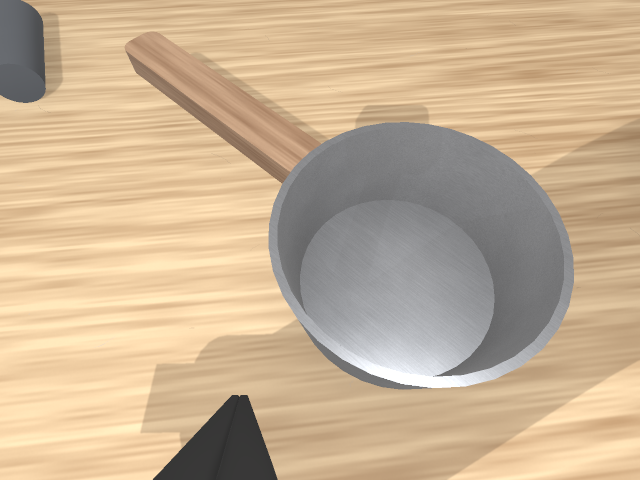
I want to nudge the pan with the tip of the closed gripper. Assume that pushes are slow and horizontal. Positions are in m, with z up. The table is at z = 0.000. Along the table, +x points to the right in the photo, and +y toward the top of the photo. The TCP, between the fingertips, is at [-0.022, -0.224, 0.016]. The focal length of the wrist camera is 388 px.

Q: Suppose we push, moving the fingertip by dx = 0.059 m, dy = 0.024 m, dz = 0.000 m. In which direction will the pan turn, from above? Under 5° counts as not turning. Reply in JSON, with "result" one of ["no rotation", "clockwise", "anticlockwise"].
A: {"result": "anticlockwise"}
